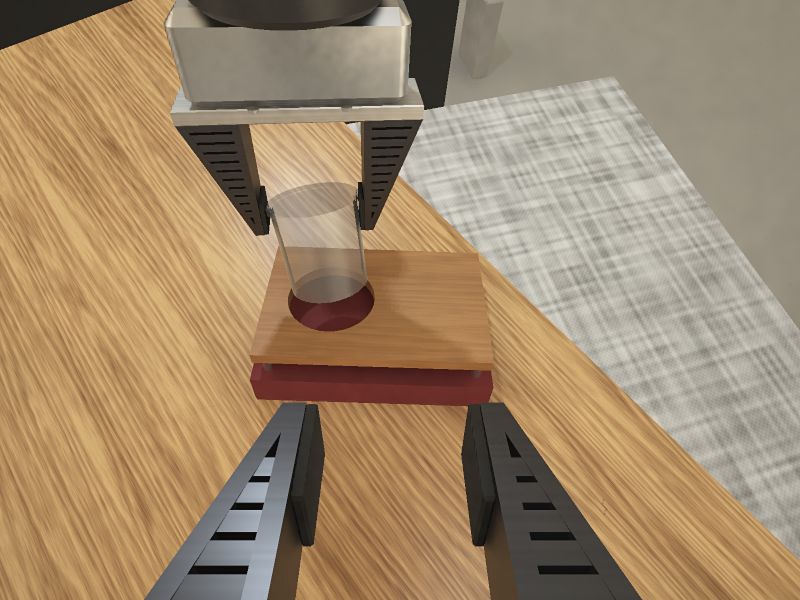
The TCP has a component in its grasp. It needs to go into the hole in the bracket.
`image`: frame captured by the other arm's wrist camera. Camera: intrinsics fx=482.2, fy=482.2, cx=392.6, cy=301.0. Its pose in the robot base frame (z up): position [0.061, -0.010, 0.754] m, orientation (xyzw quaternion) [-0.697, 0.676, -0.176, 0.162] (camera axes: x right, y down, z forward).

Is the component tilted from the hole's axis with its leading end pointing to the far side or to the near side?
near side

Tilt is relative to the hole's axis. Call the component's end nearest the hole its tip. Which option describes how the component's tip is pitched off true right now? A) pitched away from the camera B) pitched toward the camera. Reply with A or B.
B

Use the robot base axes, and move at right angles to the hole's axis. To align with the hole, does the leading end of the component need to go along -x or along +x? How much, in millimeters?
+x, 3 mm

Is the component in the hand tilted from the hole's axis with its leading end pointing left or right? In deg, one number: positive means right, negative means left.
6

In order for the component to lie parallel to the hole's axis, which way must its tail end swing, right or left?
right

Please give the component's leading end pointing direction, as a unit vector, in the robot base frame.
[-0.48, -0.15, -0.86]

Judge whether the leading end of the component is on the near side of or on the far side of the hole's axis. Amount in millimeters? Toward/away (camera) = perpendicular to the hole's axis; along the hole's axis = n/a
near side, 4 mm

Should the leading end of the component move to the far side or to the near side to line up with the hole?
far side

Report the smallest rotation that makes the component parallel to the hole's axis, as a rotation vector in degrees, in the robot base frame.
[8, -15, -2]

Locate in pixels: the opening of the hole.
[331, 297]

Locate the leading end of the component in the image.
[330, 282]

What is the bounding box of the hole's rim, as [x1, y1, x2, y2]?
[287, 267, 374, 331]

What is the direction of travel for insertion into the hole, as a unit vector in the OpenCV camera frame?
[-0.03, 0.67, 0.75]

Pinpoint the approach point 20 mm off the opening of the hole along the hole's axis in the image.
[329, 271]

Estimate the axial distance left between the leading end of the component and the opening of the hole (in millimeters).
16 mm

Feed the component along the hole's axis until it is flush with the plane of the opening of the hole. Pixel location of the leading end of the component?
[331, 302]

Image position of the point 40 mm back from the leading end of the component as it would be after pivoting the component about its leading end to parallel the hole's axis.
[324, 221]

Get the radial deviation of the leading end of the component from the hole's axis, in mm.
4 mm
